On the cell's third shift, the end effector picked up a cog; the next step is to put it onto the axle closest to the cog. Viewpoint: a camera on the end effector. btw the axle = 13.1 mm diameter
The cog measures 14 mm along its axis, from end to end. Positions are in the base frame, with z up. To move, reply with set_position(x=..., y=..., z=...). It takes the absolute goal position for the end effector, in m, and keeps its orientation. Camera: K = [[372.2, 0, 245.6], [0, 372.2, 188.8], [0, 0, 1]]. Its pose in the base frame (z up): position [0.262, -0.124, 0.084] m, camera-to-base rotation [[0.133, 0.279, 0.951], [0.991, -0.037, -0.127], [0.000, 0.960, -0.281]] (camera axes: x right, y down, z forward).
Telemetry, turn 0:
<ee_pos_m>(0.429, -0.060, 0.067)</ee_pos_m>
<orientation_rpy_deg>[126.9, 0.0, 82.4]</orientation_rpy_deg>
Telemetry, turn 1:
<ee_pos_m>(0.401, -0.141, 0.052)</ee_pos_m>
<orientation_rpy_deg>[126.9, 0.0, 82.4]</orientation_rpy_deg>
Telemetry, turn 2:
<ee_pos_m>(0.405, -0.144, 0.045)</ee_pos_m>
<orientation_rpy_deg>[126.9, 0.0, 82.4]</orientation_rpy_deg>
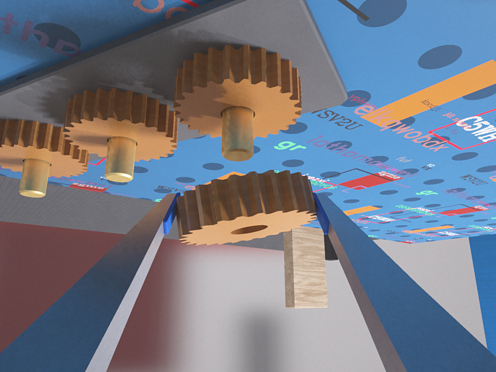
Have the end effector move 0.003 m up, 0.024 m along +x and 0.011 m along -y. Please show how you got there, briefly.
Now at (0.405, -0.144, 0.045)
Move by (0.024, -0.011, 0.003)
x: 0.405 + 0.024 = 0.429
y: -0.144 - 0.011 = -0.155
z: 0.045 + 0.003 = 0.048
Answer: set_position(x=0.429, y=-0.155, z=0.048)
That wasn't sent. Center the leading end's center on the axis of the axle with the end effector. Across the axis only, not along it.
set_position(x=0.405, y=-0.146, z=0.045)
